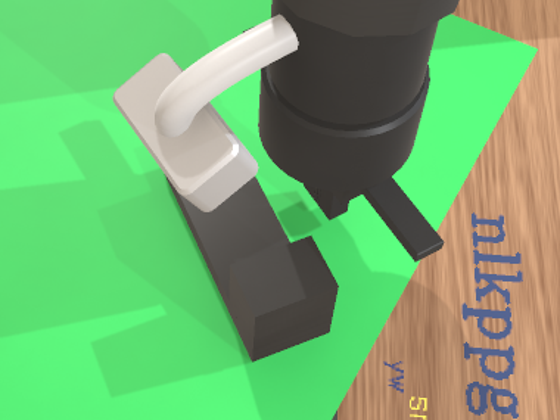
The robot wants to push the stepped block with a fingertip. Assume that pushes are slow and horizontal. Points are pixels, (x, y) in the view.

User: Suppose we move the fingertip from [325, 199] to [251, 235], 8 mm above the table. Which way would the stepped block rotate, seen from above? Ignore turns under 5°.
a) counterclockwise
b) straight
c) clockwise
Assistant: a
